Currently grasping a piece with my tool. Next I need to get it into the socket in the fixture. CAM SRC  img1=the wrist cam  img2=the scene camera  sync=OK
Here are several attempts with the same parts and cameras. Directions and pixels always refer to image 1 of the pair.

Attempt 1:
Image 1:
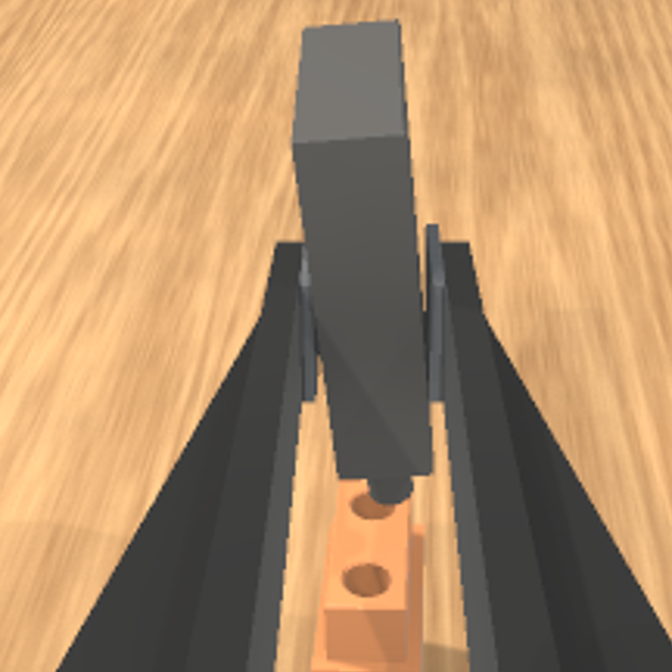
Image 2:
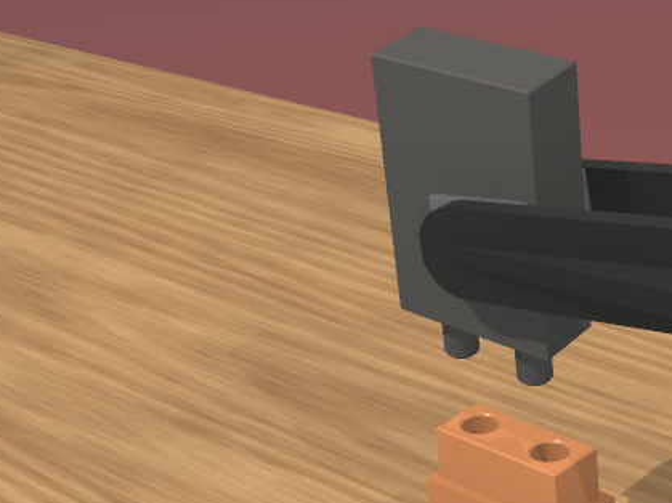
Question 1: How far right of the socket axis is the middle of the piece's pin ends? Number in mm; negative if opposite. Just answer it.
+3.2
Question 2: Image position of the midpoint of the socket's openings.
(370, 539)
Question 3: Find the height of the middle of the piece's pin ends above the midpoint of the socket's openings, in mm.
12.5 mm

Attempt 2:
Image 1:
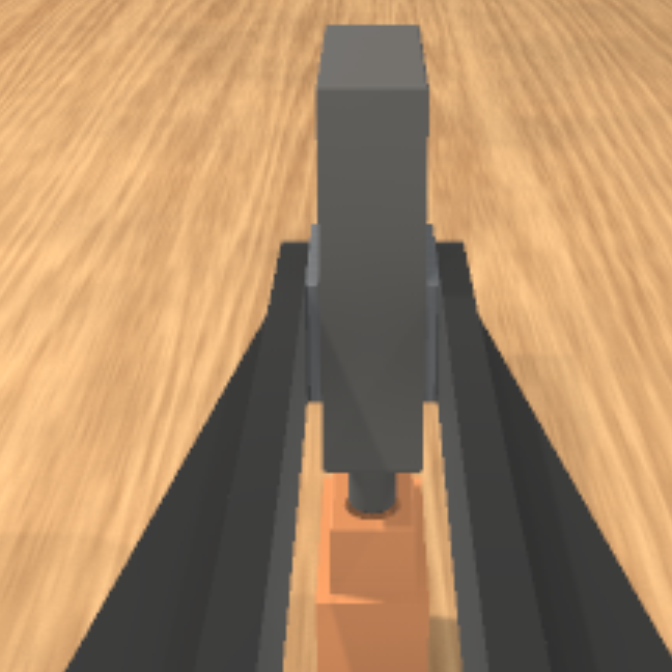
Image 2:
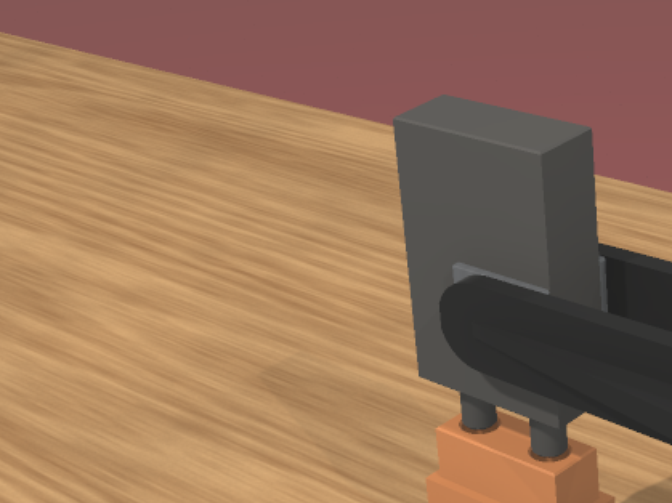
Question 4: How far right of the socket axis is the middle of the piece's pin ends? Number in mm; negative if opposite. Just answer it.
0.0
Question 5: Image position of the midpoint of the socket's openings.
(372, 472)
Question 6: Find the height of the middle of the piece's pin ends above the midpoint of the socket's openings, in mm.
0.2 mm

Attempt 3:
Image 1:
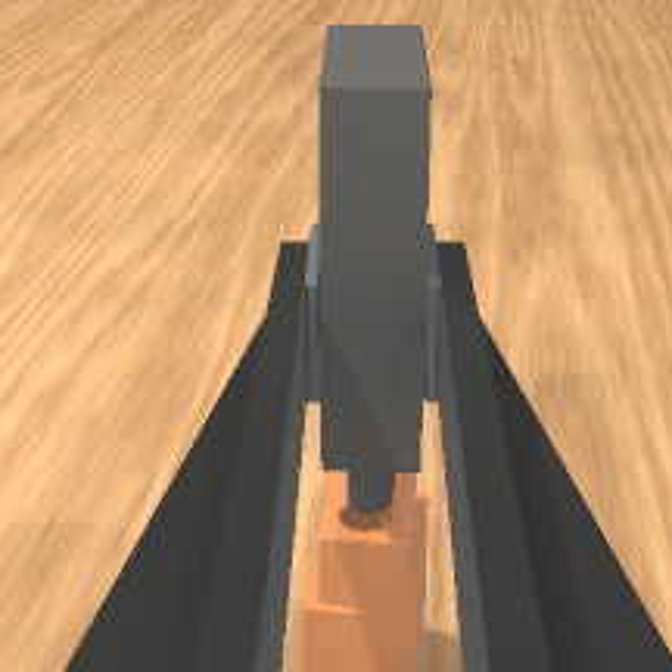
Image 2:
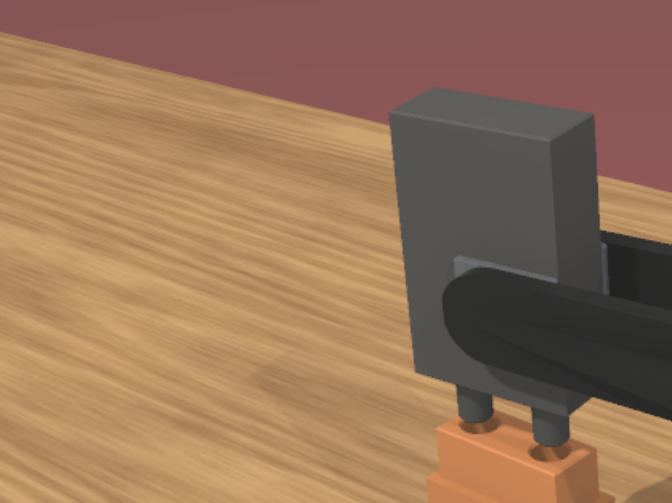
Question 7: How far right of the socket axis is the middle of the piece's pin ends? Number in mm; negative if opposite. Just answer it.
-0.1
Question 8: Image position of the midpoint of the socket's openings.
(371, 484)
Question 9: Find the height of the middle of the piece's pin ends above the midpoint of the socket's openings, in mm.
2.1 mm

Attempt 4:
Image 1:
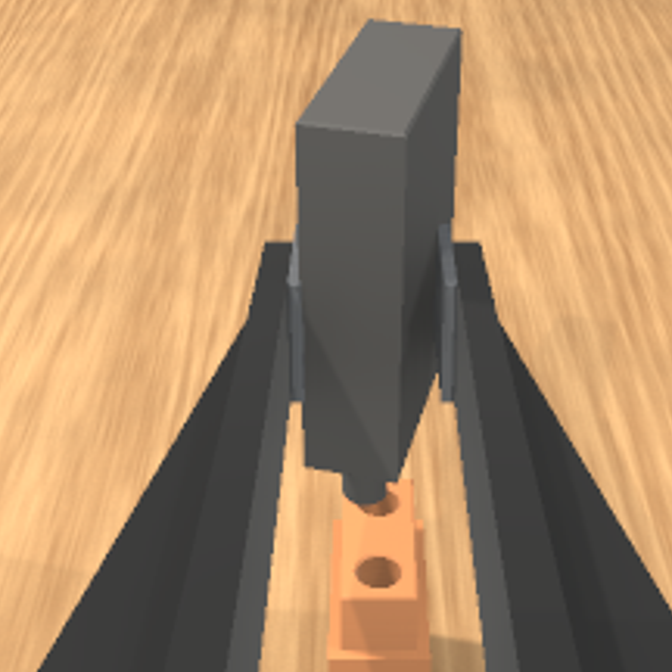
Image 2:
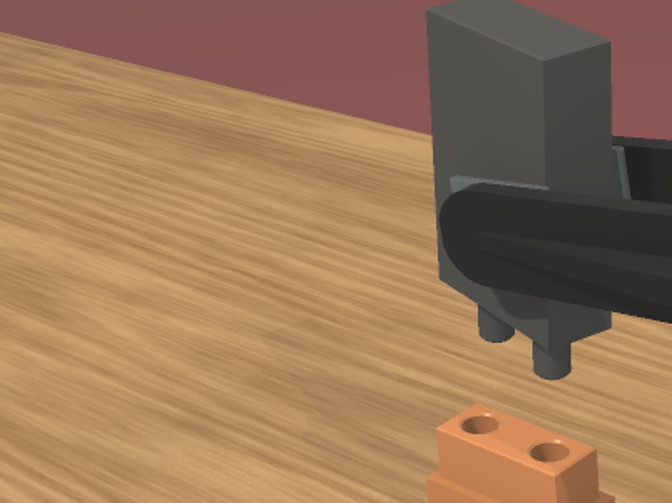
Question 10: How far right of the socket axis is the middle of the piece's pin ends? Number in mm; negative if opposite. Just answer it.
0.0
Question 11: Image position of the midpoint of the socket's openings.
(378, 534)
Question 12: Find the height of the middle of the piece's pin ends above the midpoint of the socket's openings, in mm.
18.9 mm
